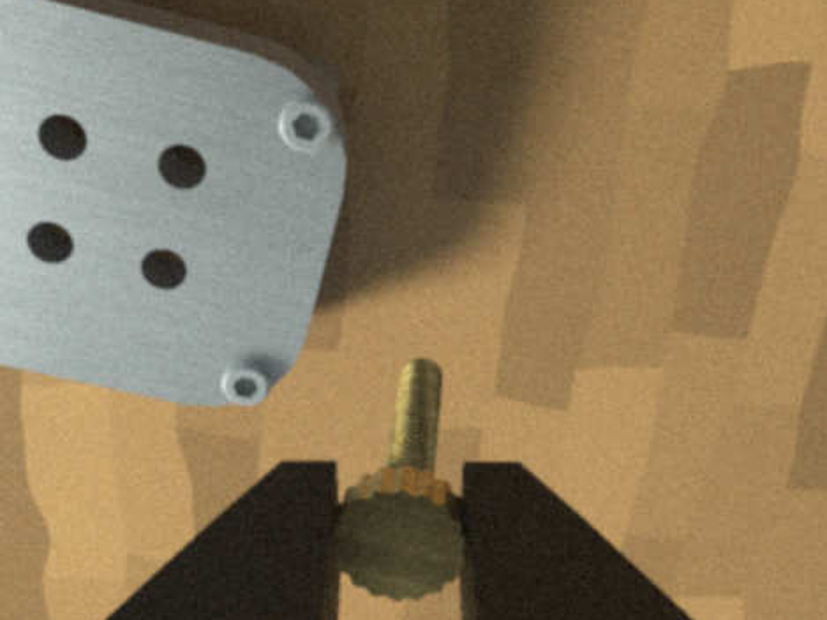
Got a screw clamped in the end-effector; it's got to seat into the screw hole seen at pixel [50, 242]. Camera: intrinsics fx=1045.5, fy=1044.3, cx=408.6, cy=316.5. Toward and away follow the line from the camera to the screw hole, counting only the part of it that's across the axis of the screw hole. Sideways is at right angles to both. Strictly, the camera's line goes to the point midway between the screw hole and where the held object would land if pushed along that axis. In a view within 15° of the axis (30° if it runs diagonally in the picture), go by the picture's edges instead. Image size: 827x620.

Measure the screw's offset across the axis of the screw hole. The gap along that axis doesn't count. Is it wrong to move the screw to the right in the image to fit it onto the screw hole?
Yes

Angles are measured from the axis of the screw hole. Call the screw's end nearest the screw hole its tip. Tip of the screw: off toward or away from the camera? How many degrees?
Away, 3°

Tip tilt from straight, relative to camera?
3° away from the camera.

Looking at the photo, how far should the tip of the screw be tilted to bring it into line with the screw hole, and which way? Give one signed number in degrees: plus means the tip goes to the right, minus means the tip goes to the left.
-6°

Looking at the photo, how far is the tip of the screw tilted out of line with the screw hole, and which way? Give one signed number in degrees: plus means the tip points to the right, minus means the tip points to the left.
6°
